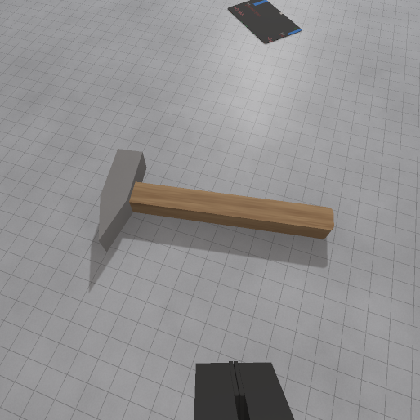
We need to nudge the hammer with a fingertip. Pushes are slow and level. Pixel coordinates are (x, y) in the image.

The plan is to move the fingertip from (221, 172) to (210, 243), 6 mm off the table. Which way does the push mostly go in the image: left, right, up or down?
down

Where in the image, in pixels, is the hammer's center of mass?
(133, 192)

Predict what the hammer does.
It slides, and turns clockwise by about 40° (seen from above).
